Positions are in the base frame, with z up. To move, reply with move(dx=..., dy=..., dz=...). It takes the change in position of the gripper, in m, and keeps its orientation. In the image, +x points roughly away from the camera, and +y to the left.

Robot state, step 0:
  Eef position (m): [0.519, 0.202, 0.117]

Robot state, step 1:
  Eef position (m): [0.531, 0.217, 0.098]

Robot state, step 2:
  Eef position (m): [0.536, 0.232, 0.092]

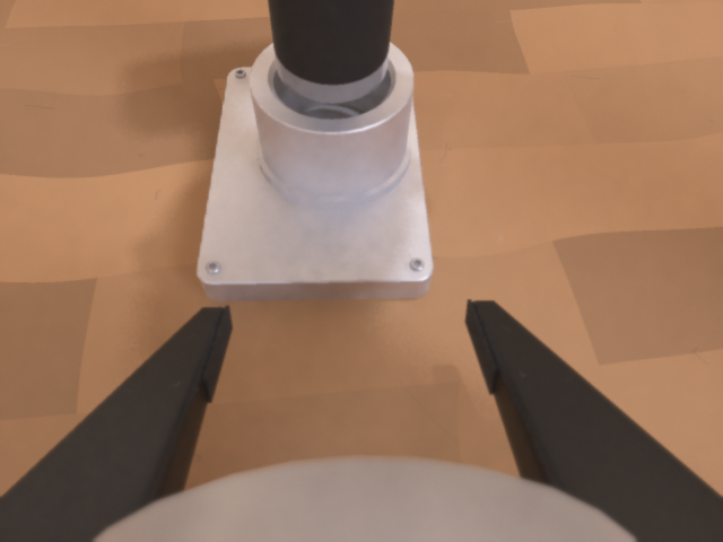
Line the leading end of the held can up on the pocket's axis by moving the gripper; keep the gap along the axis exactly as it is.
move(dx=0.000, dy=0.000, dz=0.000)
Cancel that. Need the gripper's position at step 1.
[0.531, 0.217, 0.098]
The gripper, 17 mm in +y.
move(dx=0.000, dy=0.017, dz=0.000)
